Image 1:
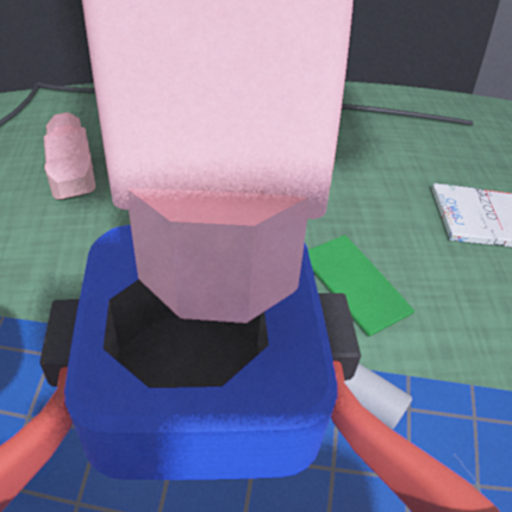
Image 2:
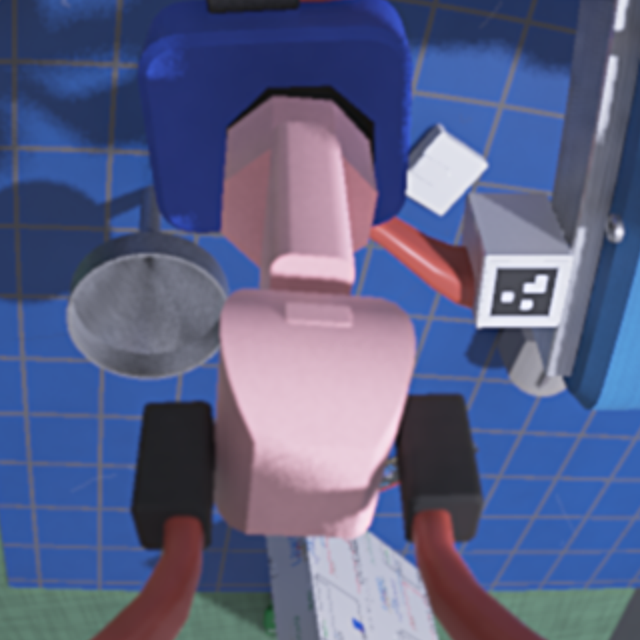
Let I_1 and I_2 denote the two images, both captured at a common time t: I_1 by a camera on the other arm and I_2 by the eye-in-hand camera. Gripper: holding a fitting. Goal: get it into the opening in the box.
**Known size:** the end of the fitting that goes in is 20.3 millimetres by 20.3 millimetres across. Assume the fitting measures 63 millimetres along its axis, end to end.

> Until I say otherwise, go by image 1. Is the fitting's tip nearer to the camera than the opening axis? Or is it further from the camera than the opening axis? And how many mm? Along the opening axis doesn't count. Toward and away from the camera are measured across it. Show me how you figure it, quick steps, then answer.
Image 1: tip at (220,266), opening at (185,321)
Image 2: tip at (295,155), opening at (301,150)
Let g be the gap along the axis, d the offset away from image 1's camera, and s the offset to the right in image 1
s ≈ 5.0 mm
In image 1 it looks 7.1 mm out along the axis: 0.67 g + 0.75 d - 0.04 s = 7.1
In image 2 it looks -0.9 mm across the axis (right is positive): -1.0 d + 0.02 s = -0.9
Solving: g = 9.8 mm, d = 1.0 mm
Final answer: 1.0 mm further
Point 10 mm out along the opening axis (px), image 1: (182,270)
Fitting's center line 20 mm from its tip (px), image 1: (219,133)
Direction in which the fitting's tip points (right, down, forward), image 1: [0.05, 0.63, 0.77]
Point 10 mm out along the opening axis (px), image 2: (303,183)
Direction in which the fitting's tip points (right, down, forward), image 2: [0.01, -0.77, 0.64]
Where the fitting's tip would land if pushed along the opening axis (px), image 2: (294,124)
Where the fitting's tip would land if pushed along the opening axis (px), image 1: (219,315)
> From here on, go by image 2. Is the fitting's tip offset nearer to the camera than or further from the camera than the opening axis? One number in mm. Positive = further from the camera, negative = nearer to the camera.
-5.0
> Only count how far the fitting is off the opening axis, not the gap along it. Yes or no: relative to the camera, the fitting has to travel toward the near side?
No
